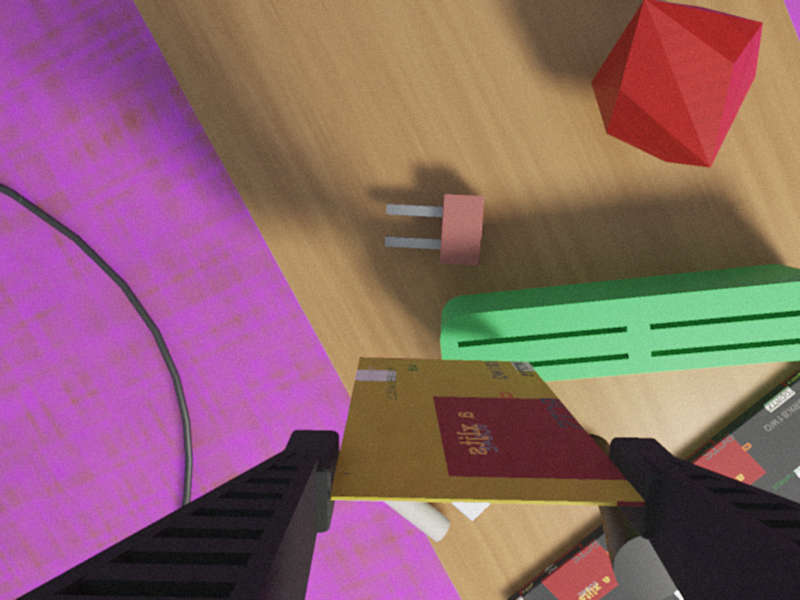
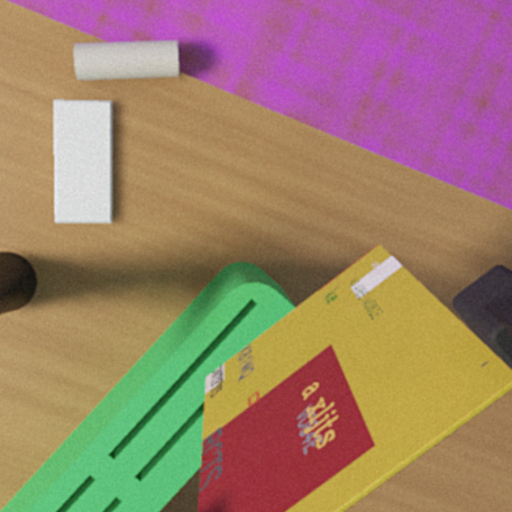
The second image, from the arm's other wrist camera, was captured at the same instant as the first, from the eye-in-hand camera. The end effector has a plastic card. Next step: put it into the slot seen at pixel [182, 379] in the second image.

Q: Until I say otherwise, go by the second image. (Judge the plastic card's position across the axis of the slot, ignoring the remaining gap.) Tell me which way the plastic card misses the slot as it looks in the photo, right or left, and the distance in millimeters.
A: Right, 31 millimeters
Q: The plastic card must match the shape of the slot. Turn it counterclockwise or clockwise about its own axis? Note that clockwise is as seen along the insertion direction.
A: counterclockwise
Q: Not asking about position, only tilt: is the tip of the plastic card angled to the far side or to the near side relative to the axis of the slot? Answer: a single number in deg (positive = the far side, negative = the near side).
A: -3
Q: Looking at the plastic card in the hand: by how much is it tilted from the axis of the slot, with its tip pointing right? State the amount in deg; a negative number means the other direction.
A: +5
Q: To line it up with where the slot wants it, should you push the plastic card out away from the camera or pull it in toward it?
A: Push out
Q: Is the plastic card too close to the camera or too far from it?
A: Too close
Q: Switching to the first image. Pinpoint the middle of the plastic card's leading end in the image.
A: (443, 360)
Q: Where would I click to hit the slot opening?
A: (543, 363)
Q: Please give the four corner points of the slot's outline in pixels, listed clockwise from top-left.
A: (460, 367), (627, 353), (628, 359), (461, 373)
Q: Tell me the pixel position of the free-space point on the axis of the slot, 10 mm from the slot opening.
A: (548, 372)
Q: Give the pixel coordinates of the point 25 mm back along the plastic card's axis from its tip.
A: (451, 385)
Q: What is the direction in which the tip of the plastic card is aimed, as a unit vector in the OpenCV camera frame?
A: [-0.01, -0.17, 0.98]
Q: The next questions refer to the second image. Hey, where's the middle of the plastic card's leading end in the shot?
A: (292, 312)
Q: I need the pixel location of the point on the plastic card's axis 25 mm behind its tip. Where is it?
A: (303, 346)
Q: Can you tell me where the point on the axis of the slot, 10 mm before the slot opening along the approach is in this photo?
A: (182, 392)
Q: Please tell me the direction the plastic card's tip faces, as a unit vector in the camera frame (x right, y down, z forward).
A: [-0.01, -0.17, 0.98]
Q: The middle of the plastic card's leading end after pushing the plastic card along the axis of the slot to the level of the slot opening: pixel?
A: (286, 304)
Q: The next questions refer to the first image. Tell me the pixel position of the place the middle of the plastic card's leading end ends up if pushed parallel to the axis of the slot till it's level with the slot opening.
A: (444, 352)
